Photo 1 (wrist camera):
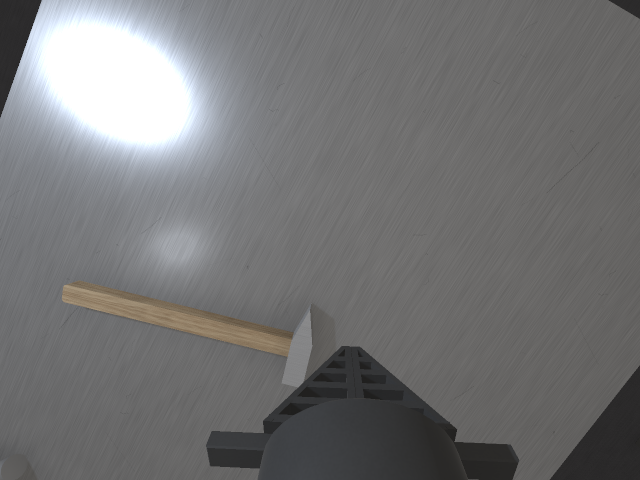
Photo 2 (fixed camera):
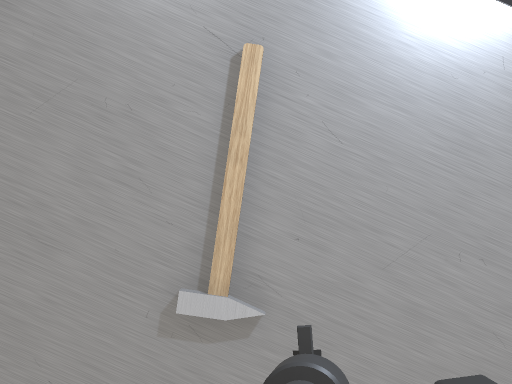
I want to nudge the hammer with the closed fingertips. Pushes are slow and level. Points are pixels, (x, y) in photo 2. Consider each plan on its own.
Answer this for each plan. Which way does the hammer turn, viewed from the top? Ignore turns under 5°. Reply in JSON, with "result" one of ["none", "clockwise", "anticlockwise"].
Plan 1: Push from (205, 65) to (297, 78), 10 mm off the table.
{"result": "clockwise"}
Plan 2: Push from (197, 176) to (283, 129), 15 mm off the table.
{"result": "clockwise"}
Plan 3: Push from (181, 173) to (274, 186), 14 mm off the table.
{"result": "clockwise"}
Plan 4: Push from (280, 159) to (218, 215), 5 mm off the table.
{"result": "anticlockwise"}
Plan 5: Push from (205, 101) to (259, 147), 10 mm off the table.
{"result": "clockwise"}
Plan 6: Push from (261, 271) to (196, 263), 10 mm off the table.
{"result": "anticlockwise"}
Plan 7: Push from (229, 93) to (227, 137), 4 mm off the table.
{"result": "none"}
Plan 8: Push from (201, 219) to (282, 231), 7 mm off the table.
{"result": "clockwise"}
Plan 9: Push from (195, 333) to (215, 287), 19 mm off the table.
{"result": "none"}
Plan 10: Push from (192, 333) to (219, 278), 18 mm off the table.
{"result": "none"}
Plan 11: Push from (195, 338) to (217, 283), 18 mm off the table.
{"result": "none"}
